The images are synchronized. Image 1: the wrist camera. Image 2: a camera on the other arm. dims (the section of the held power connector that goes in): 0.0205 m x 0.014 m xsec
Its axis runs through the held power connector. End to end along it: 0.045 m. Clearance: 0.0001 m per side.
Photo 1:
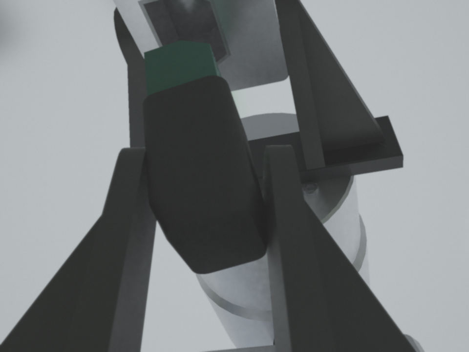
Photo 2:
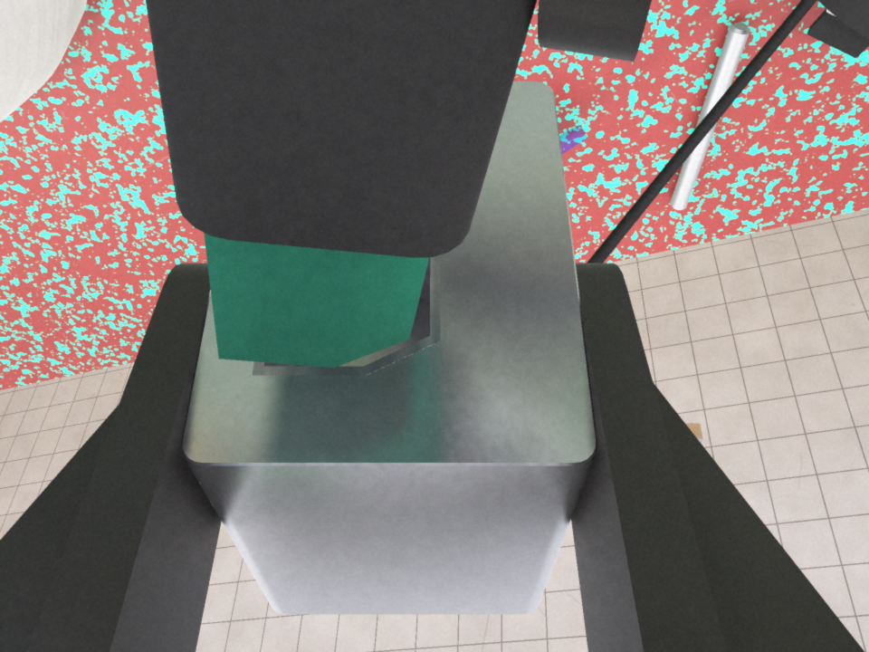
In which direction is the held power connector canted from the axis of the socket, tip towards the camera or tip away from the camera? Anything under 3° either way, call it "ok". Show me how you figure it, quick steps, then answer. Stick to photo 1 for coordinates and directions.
If it were straight, the held power connector would be seen about 41° from end-on
It's seen about 39° from end-on
Its rear end leans 41 - 39 = 2° towards the camera, so its tip points away from the camera
Final answer: ok

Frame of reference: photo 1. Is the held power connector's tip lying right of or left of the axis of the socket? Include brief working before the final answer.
Tip at (189, 77), socket at (189, 35)
Gap along the axis ≈ 8.1 mm
Pushed straight in, it lands at (191, 54)
Its miss has a component of 2.7 px right
Scale that way ≈ 4.23 px/mm
Offset = 2.7 / 4.23 = 0.6 mm
Final answer: right

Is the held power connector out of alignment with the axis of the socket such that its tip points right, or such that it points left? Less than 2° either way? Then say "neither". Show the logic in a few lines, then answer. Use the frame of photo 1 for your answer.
Tip at (189, 77)
30 mm back along its center line: (207, 177)
If it were straight, that would be at (183, 182)
The difference has a component of 23.0 px right
At about 5.24 px/mm, that's 23.0 / 5.24 = 4.4 mm
Its rear end leans asin(4.4 / 30) = 8° that way, so its tip points left
Final answer: left

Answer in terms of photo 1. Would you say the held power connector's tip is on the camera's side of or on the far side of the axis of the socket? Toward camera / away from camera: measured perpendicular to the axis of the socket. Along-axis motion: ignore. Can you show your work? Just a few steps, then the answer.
Photo 1: tip at (189, 77), socket at (189, 35)
Photo 2: tip at (325, 259), socket at (353, 270)
Let g be the gap along the axis, d the offset away from photo 1's camera, and s the offset to the right in photo 1
s ≈ 0.6 mm
In photo 1 it looks 9.1 mm out along the axis: 0.59 g + 0.81 d = 9.1
In photo 2 it looks 1.2 mm out along the axis: 0.62 g - 0.67 d - 0.4 s = 1.2
Solving: g = 8.1 mm, d = 5.3 mm
Final answer: far side
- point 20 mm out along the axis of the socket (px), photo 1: (185, 95)
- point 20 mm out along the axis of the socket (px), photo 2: (331, 100)
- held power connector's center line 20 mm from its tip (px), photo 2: (340, 57)
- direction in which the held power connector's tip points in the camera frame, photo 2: [-0.15, 0.55, 0.82]
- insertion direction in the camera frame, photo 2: [0.00, 0.56, 0.83]
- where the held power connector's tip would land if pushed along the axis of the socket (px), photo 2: (335, 316)
